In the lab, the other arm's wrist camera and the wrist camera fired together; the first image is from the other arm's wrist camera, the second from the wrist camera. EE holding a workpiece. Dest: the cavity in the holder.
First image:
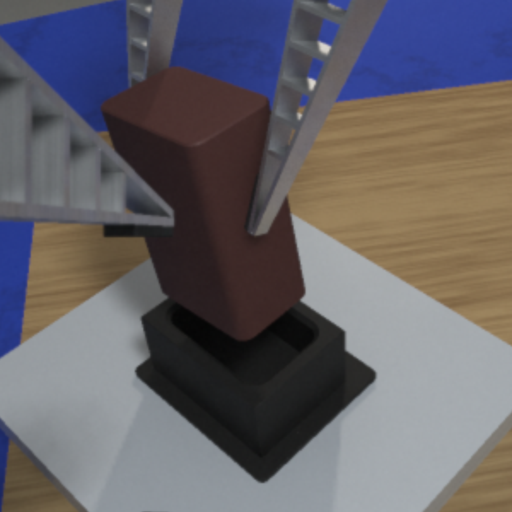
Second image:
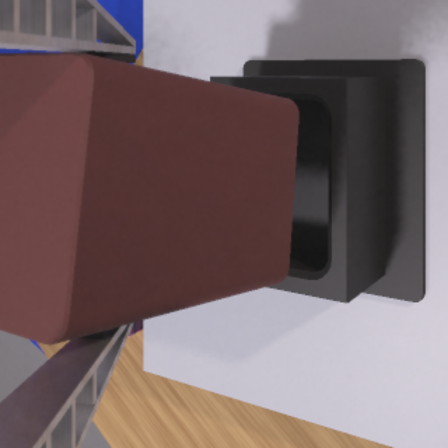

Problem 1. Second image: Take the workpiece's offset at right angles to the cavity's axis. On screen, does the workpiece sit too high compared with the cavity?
Yes

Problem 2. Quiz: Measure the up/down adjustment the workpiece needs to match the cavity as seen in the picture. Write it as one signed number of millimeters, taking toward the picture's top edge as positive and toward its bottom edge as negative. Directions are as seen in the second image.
-2.0 mm

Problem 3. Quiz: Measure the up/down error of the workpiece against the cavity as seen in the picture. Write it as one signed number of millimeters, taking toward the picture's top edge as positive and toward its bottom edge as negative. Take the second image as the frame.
+2.0 mm

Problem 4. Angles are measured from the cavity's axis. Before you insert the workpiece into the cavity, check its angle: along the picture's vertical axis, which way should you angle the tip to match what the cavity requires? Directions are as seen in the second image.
Up

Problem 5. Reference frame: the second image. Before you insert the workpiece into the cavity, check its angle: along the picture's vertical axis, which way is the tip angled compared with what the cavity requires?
Down

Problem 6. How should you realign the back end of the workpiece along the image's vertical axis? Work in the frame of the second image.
Tilt it down
